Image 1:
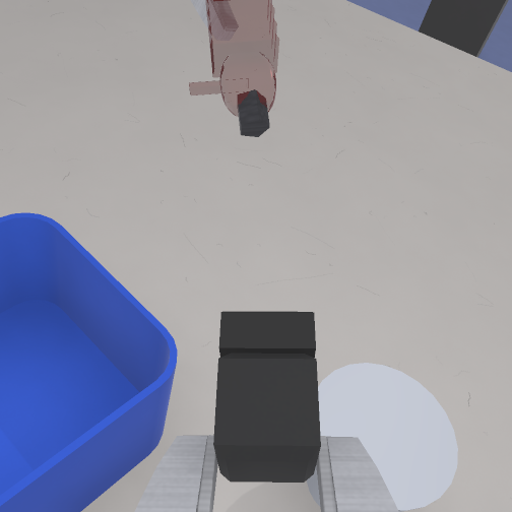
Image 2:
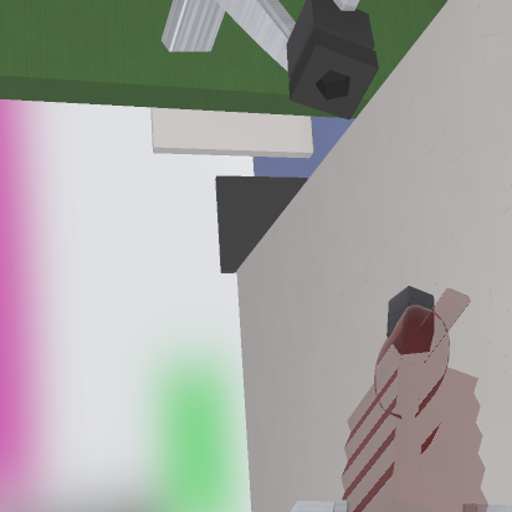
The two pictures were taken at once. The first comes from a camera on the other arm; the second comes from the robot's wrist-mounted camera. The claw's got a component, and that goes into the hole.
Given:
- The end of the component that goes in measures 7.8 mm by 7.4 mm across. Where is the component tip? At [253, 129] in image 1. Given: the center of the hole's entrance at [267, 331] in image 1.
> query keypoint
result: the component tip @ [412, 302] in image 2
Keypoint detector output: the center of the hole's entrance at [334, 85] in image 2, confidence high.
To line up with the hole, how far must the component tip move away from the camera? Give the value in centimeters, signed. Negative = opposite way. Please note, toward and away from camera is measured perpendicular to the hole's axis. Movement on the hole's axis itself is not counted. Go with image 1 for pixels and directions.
-0.8
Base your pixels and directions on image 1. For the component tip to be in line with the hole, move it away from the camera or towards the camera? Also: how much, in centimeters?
Towards, 0.8 cm
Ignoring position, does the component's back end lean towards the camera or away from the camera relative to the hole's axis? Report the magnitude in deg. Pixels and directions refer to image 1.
Towards, 13.8°
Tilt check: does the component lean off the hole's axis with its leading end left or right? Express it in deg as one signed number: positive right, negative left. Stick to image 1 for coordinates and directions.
7.0
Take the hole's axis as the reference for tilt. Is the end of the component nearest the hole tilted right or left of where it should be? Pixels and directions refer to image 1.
right
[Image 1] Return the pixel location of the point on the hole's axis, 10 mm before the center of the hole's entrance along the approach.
[267, 283]
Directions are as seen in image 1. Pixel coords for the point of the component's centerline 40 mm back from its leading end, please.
[238, 6]
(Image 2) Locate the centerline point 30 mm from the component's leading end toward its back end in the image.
[409, 445]
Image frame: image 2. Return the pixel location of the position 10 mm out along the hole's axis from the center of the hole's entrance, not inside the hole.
[337, 114]
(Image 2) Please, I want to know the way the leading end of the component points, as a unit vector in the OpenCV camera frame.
[0.02, -0.65, 0.76]
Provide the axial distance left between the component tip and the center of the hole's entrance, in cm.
6.1 cm
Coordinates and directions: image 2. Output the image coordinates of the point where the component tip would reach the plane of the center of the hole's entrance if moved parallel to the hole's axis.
[373, 84]
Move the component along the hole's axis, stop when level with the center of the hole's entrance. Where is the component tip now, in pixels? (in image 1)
[248, 352]
